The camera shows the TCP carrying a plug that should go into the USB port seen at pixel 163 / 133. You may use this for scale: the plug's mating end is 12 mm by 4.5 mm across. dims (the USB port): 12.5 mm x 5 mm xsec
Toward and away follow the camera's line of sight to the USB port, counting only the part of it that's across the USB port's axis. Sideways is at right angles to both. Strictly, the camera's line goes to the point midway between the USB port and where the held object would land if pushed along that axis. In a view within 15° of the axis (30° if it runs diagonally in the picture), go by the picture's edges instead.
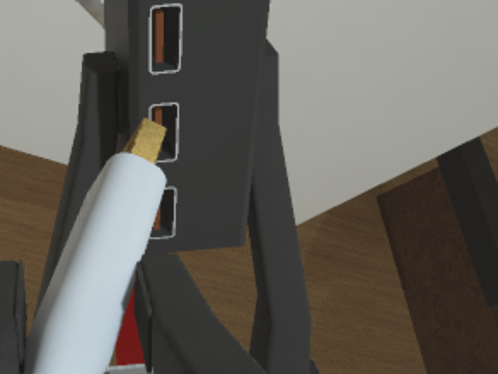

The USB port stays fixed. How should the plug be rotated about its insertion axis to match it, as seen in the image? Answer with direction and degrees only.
counterclockwise 25 degrees
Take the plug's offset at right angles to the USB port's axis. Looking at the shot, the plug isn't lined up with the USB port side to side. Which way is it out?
Left
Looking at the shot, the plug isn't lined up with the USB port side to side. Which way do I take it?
Right
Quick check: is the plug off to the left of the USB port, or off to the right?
It's off to the left.
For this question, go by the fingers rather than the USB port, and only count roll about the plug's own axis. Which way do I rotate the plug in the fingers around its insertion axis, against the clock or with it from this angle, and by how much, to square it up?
Against the clock, 23°
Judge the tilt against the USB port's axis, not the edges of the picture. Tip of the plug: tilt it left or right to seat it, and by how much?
Left by 25°
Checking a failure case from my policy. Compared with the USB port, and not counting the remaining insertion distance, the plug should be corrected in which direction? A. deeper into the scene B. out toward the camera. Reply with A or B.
A
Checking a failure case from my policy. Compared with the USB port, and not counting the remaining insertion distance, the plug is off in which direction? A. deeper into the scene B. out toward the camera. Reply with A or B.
B
